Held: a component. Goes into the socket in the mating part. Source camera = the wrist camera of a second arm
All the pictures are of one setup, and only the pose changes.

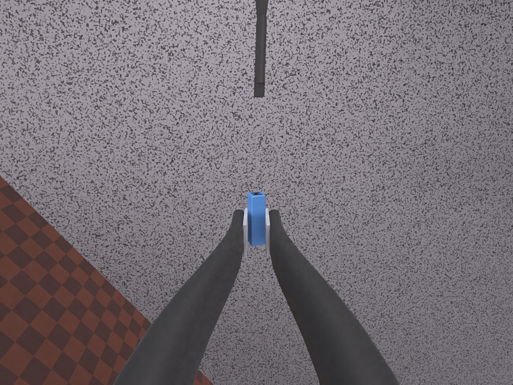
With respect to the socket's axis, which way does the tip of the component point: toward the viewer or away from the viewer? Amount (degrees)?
Toward, 5°
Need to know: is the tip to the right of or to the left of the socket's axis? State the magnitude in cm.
Right, 0.11 cm
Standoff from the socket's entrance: 4.11 cm

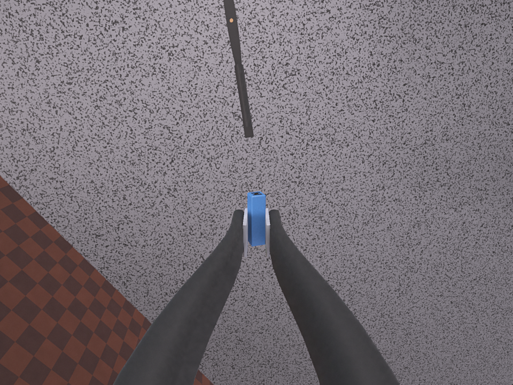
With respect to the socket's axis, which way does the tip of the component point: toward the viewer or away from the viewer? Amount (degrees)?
0°
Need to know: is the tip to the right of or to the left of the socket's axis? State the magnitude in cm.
Left, 0.29 cm
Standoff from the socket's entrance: 2.52 cm
